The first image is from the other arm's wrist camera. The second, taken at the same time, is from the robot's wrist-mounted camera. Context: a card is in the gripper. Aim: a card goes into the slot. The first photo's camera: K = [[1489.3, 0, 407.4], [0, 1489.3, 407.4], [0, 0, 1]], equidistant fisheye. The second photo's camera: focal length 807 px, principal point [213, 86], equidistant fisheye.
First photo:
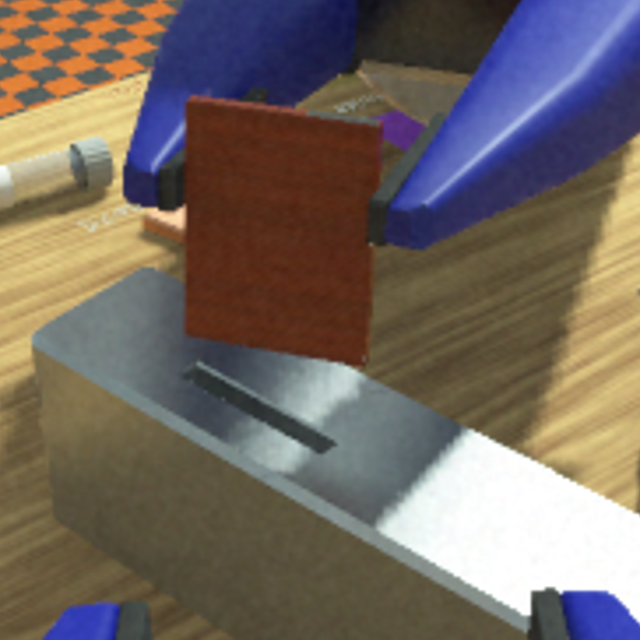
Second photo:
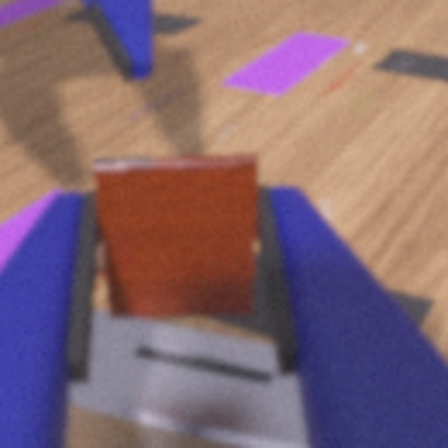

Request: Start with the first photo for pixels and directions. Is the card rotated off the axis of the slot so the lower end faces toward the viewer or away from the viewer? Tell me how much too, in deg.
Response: 8° toward

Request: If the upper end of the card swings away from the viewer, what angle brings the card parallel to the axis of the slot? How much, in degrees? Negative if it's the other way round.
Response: -8

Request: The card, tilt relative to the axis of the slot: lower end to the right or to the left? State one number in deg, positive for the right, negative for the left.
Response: -1

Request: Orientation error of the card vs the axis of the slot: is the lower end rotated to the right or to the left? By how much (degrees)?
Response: 1° left

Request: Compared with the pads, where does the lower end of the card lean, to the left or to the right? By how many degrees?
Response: 0°

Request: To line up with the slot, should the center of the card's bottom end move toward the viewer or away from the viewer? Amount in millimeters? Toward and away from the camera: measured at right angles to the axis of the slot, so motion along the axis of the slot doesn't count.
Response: 2 mm away

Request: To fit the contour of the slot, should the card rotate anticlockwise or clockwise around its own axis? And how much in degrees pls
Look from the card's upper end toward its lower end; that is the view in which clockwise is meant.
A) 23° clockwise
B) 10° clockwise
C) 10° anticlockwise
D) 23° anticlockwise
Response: A

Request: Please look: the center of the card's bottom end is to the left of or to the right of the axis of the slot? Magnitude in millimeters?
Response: 3 mm right

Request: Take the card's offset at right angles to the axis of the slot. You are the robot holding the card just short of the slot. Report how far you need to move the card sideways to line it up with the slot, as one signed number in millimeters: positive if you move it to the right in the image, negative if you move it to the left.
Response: -3 mm

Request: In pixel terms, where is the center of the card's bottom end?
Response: [276, 348]

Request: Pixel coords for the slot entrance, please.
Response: [256, 406]

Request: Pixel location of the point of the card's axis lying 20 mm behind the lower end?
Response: [280, 203]

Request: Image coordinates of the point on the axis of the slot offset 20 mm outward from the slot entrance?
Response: [255, 280]

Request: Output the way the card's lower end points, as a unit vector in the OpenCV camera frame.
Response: [-0.06, 0.86, 0.50]

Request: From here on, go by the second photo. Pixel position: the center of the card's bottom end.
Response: [181, 313]

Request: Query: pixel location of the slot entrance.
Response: [201, 362]

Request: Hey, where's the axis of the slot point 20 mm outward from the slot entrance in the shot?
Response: [196, 270]

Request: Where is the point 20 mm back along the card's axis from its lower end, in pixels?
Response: [177, 223]

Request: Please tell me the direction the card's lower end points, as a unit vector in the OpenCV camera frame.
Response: [0.00, 0.87, 0.50]

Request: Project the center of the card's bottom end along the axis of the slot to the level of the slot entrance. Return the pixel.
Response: [184, 360]

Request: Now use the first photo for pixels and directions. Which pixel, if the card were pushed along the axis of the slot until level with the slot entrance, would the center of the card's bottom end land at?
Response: [276, 414]
